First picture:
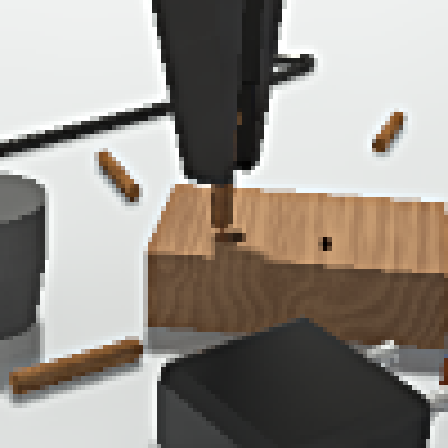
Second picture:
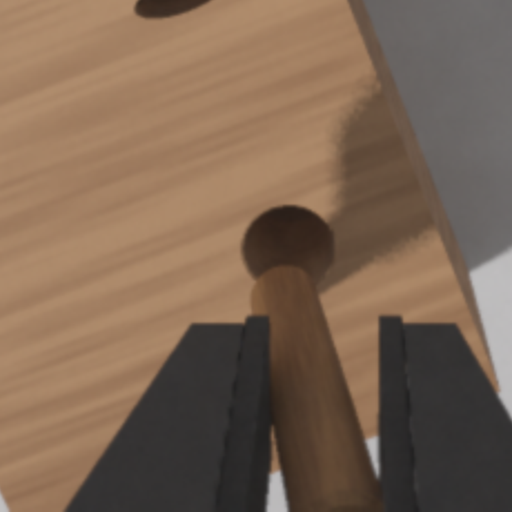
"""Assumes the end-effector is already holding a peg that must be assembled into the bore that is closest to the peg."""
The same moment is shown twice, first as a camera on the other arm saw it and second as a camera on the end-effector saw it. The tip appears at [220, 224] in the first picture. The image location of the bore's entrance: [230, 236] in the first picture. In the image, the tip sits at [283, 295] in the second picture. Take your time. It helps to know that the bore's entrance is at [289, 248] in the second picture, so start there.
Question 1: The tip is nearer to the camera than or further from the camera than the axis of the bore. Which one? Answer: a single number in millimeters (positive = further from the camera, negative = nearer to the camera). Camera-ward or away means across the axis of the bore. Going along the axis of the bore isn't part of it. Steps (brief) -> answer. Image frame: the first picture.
The first picture: tip at [220, 224], bore at [230, 236]
The second picture: tip at [283, 295], bore at [289, 248]
Let g be the gap along the axis, d the offset away from the first picture's camera, and s the offset to the right in the first picture
s ≈ -2.2 mm
In the first picture it looks 2.6 mm out along the axis: 0.91 g + 0.42 d = 2.6
In the second picture it looks -0.3 mm across the axis (right is positive): -0.86 d - 0.5 s = -0.3
Solving: g = 2.1 mm, d = 1.6 mm
Answer: 1.6
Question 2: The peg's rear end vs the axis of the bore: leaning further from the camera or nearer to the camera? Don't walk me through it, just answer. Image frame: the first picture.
Nearer
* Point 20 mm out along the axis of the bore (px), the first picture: [232, 154]
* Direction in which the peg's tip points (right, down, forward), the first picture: [0.01, 0.81, 0.59]
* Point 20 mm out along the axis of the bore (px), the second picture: [281, 409]
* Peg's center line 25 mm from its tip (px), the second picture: [330, 485]
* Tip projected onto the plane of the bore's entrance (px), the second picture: [283, 281]
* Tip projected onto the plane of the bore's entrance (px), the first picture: [220, 233]
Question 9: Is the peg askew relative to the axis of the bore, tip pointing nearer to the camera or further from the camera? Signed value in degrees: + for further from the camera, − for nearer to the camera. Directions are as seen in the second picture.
7
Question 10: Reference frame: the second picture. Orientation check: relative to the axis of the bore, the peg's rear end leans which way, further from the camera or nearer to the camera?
Nearer
